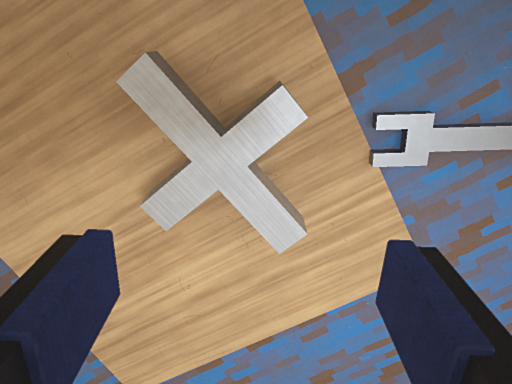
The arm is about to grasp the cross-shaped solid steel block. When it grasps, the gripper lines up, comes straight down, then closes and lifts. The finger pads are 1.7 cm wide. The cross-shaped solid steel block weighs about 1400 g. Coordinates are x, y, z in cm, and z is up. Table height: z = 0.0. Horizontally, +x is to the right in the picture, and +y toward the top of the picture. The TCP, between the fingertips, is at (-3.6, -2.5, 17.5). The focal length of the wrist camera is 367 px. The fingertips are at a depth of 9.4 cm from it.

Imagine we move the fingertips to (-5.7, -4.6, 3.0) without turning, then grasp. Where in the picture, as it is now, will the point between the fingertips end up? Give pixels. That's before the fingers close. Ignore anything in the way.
(222, 165)

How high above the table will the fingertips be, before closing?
3.0 cm

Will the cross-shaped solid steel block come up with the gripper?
No.

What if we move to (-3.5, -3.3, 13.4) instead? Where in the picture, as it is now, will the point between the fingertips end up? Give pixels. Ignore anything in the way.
(255, 222)

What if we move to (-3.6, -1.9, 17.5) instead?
(249, 246)

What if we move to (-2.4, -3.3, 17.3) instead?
(295, 288)

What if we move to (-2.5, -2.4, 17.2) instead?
(291, 257)
